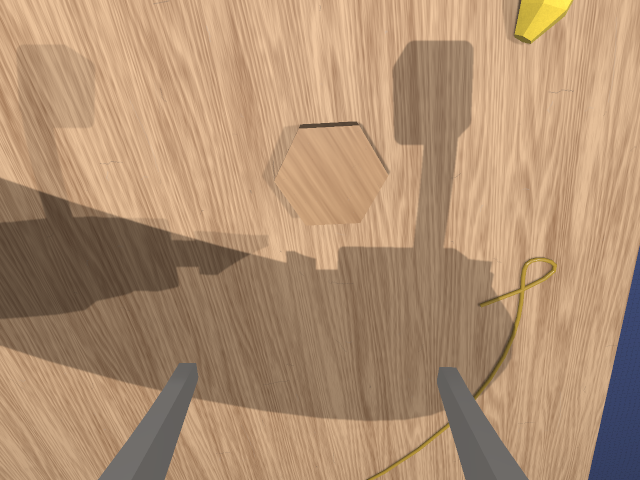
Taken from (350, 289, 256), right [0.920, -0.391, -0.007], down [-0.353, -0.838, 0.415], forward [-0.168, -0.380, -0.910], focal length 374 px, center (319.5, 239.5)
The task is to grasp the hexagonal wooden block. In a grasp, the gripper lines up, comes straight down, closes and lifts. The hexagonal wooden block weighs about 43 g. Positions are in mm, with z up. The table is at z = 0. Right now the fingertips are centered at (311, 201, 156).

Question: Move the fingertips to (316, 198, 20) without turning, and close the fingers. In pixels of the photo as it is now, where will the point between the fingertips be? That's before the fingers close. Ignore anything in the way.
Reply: (329, 225)

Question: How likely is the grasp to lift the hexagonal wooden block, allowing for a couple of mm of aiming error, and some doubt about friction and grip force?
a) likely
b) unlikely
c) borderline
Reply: c

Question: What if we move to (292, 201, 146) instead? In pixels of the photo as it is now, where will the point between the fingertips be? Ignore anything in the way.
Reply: (274, 367)

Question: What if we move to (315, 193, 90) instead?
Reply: (332, 286)
